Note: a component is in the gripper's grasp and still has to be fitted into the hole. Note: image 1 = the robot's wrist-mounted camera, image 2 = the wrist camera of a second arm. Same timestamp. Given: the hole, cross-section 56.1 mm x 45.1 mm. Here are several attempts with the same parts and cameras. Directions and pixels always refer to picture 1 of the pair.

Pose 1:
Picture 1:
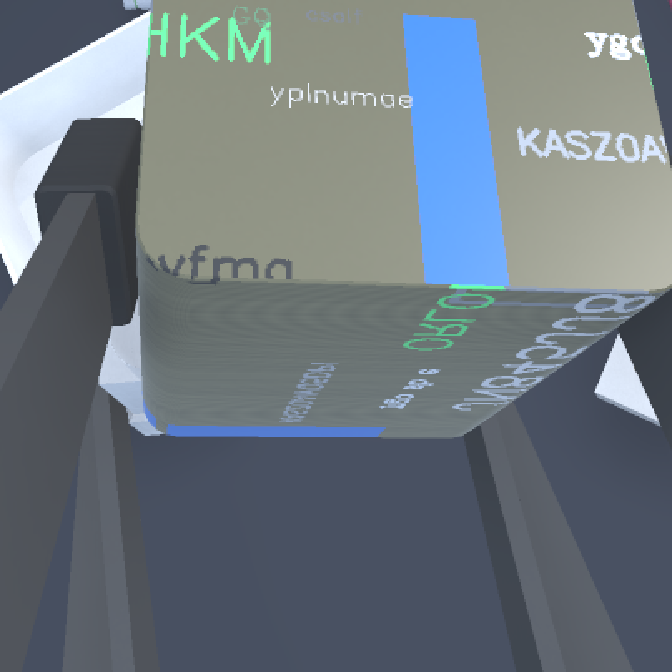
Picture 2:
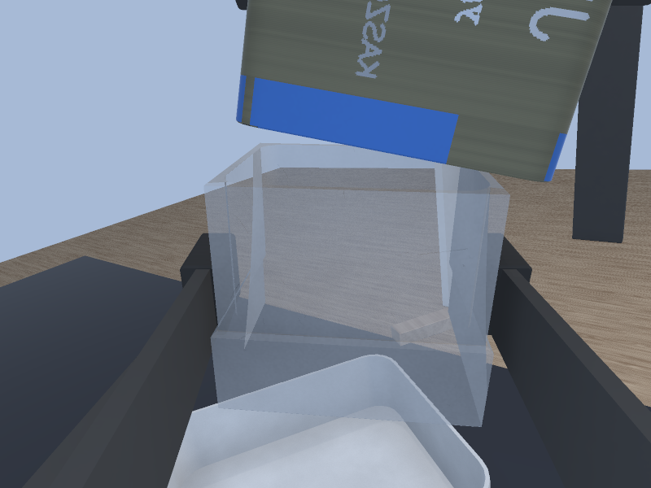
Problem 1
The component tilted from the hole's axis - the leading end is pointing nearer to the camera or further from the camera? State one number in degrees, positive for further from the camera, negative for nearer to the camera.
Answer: -4
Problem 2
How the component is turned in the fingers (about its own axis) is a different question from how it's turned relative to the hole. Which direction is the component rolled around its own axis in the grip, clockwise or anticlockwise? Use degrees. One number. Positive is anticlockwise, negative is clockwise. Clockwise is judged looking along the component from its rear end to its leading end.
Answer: 0
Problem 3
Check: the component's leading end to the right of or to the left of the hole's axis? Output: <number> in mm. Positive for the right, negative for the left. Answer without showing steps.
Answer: +7.2
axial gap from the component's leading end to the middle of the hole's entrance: 8.3 mm

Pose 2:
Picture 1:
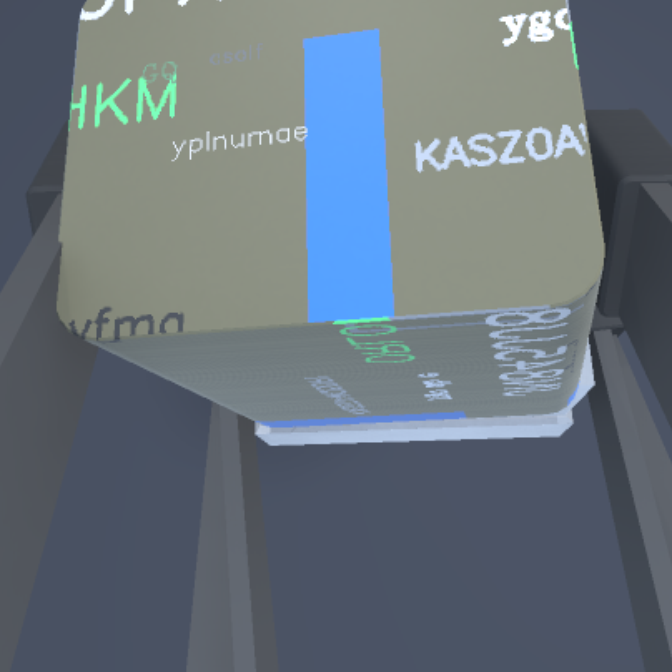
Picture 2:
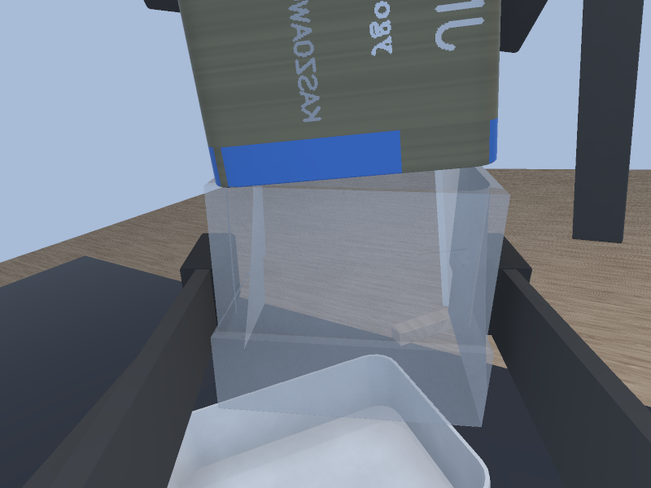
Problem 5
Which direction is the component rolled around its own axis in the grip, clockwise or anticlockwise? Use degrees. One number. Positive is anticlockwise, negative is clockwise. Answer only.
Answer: 0
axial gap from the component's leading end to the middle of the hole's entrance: 3.8 mm

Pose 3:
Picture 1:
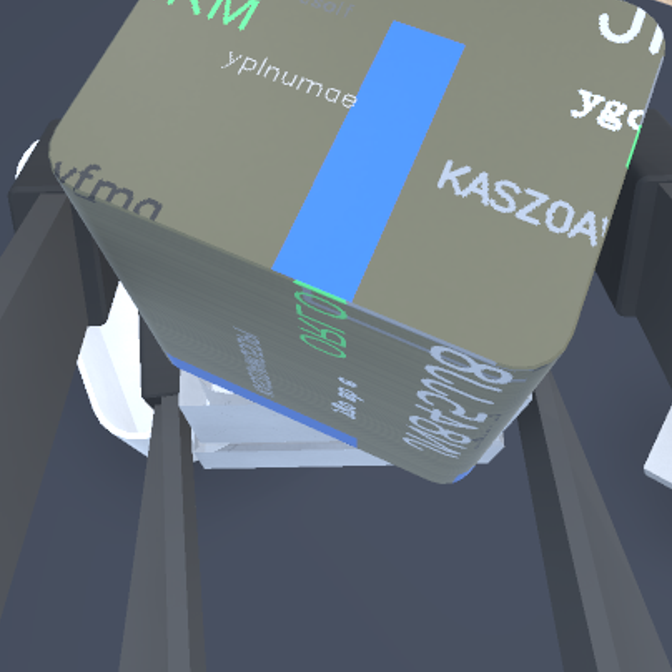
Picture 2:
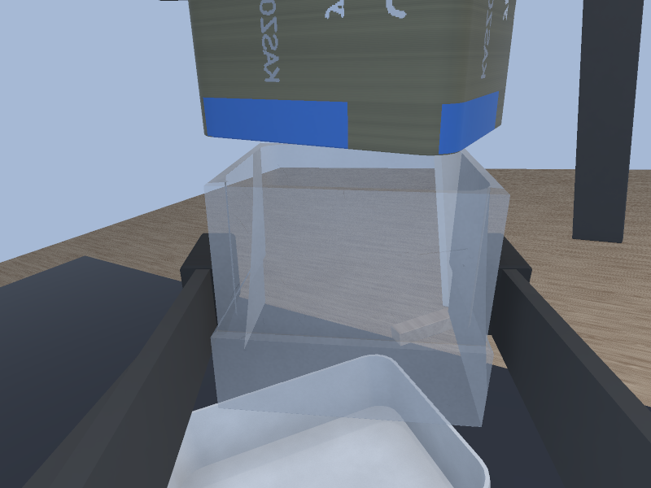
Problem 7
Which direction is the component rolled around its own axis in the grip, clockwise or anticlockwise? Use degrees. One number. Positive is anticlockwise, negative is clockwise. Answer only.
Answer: -25
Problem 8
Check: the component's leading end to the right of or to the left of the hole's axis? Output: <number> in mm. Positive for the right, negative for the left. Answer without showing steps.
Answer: +1.3
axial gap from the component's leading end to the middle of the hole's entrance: 9.7 mm

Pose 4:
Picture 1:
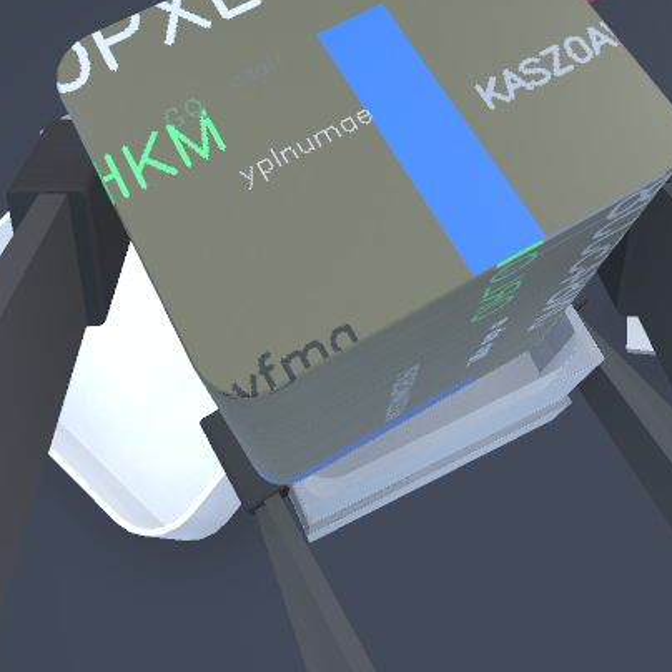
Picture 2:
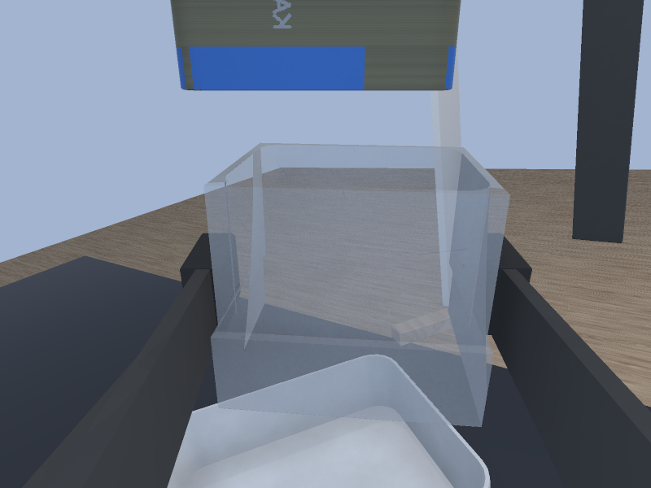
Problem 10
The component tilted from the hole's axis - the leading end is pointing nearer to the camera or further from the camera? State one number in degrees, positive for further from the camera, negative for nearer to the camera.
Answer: 0
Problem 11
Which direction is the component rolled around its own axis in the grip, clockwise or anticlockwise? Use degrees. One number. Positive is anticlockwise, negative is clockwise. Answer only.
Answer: +28
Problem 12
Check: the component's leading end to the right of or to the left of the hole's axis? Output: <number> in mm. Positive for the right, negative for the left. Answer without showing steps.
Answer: -7.7
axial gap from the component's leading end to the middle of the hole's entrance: 18.3 mm
